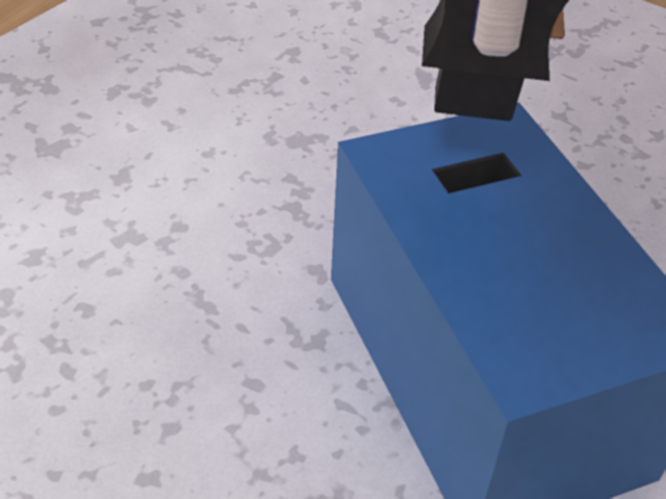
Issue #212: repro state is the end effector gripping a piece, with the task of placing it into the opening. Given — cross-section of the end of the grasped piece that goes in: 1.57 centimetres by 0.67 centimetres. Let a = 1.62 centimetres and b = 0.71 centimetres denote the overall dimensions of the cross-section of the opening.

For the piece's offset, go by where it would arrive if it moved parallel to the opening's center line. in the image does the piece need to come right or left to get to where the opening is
right

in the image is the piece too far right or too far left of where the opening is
too far left

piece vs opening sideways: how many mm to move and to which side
3.2 mm, right

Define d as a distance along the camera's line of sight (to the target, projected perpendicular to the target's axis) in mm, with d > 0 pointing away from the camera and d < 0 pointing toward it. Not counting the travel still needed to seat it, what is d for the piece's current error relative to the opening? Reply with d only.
4.3

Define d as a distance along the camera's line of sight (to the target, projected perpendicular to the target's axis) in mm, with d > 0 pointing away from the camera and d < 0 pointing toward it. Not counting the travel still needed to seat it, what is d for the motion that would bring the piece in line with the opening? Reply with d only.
-4.3

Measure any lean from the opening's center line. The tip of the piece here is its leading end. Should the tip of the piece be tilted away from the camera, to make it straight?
No

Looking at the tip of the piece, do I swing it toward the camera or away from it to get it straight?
Toward

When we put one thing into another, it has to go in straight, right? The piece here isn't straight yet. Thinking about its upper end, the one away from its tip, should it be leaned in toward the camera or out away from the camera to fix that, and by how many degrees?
Out away from the camera, 8 degrees.

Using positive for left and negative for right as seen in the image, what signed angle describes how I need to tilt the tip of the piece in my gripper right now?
-3°

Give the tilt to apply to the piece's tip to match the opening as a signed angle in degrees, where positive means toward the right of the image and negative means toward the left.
+3°

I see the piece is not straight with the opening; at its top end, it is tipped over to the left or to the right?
It is tipped to the right.

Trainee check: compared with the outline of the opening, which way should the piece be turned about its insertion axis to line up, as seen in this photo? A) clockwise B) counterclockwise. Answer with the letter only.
B

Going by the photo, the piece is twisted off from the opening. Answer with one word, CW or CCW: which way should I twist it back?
CCW
